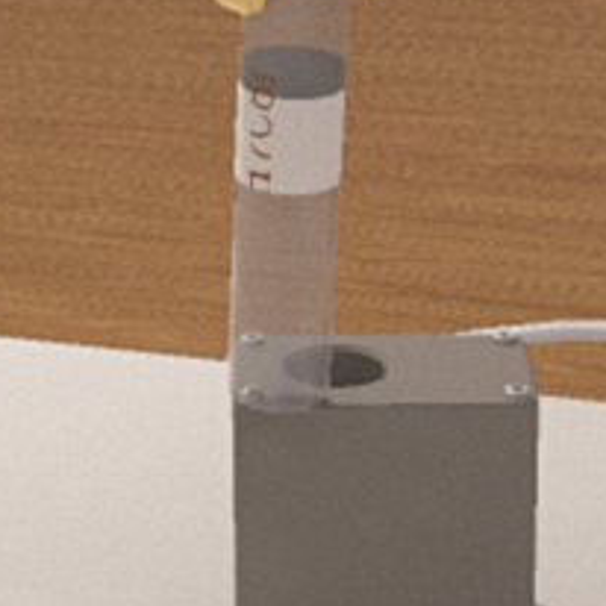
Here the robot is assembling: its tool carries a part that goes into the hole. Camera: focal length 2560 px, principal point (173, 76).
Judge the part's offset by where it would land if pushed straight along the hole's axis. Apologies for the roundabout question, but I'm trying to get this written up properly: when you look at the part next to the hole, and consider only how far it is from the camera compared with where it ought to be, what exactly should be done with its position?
Move it farther from the camera
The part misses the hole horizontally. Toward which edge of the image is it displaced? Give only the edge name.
left
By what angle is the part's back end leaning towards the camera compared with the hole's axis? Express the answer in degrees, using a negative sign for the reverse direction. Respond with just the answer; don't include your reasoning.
2
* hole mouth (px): (337, 365)
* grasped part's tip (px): (277, 392)
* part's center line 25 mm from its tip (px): (282, 301)
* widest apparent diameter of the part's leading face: 91 px
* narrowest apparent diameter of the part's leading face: 39 px
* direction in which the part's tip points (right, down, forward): [-0.03, 0.95, 0.32]
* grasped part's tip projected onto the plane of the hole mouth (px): (278, 405)
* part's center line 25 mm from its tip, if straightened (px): (277, 300)
